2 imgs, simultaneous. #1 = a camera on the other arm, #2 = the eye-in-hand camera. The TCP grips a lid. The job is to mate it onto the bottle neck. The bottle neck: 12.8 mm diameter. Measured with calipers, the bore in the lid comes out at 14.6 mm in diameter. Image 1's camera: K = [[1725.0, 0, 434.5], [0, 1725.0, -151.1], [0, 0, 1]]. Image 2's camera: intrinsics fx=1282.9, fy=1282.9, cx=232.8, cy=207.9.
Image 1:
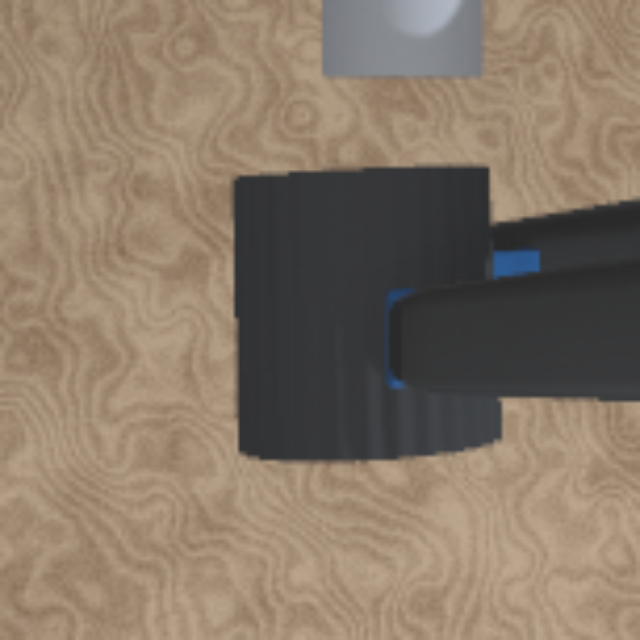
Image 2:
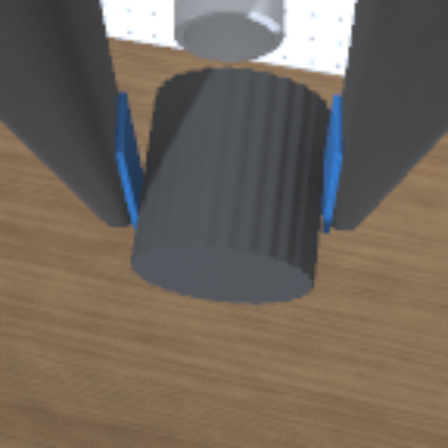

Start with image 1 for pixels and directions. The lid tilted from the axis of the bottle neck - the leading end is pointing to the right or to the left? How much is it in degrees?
2° left
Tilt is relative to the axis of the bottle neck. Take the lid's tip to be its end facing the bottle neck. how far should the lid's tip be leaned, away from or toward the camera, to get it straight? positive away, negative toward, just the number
-5°
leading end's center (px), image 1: (360, 172)
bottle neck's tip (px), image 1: (402, 77)
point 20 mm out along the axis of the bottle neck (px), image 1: (401, 334)
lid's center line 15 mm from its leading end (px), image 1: (368, 367)
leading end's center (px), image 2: (242, 107)
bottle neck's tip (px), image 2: (228, 38)
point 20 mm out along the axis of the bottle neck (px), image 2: (225, 200)
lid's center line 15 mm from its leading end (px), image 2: (227, 228)
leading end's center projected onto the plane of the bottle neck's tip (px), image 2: (243, 49)
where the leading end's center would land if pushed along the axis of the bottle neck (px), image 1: (361, 77)
